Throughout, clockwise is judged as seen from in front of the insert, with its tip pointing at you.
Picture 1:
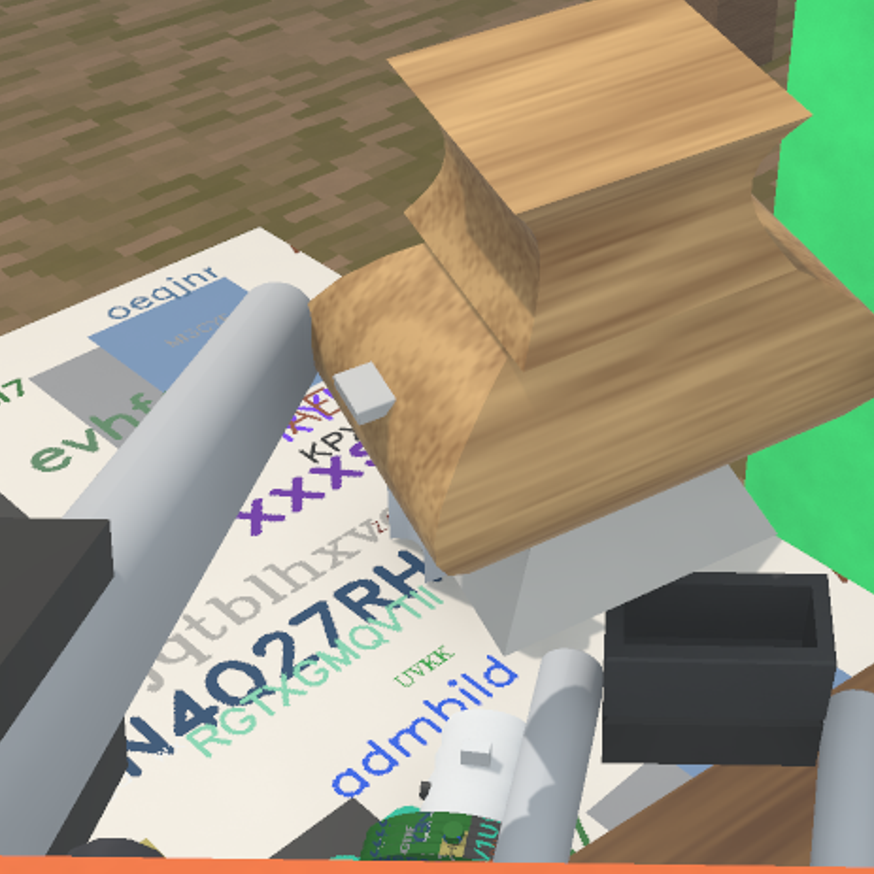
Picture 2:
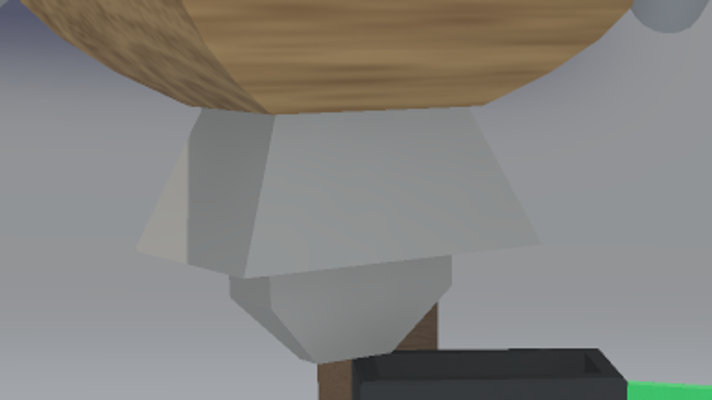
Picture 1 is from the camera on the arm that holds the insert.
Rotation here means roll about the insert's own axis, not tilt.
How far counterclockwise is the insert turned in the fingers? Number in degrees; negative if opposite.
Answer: -30
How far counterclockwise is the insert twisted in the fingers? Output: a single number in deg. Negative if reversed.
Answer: -30
